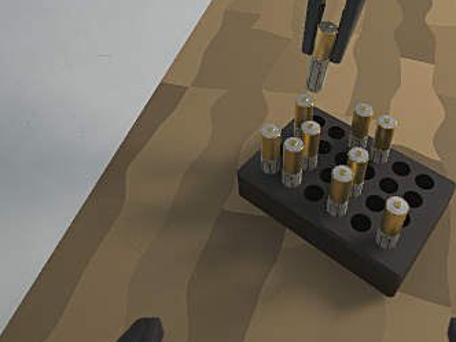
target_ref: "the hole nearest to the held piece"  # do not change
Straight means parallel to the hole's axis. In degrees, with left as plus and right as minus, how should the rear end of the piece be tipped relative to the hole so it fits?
+6°

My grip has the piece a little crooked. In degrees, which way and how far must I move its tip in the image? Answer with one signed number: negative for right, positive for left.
-6°

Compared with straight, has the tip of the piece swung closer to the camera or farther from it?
farther

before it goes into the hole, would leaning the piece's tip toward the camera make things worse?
no

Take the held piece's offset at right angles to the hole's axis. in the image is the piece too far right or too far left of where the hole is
too far left

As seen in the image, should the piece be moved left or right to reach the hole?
Right

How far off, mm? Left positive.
3.6 mm
